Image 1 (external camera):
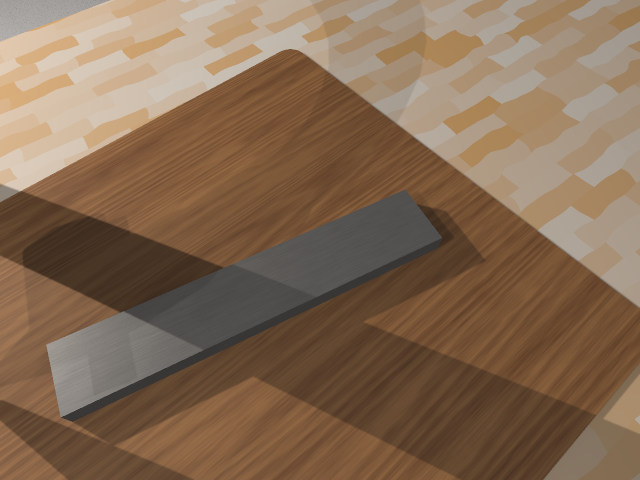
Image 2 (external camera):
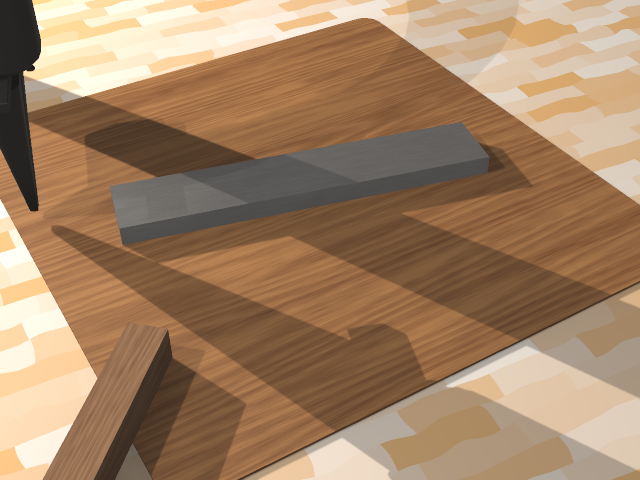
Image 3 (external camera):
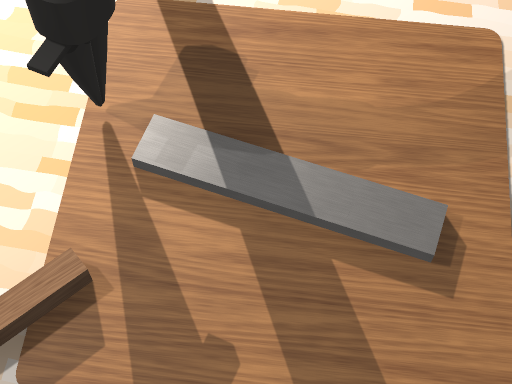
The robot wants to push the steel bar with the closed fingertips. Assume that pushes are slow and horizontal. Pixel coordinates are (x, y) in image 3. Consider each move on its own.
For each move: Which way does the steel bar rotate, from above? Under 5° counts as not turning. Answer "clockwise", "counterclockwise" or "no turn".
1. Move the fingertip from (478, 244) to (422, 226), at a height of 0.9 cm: no turn
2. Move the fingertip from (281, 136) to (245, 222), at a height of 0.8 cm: counterclockwise
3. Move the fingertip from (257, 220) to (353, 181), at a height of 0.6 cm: counterclockwise
